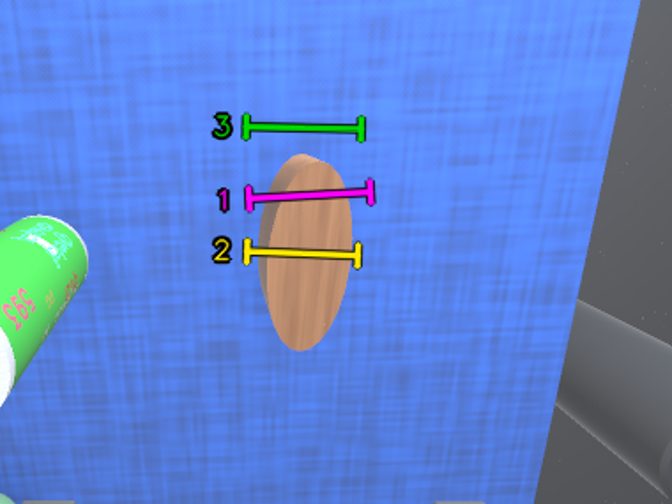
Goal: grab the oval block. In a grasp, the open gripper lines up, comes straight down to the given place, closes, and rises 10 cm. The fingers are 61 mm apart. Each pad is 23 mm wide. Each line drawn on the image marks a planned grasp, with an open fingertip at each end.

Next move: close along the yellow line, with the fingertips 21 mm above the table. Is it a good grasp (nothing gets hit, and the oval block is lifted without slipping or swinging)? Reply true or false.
true
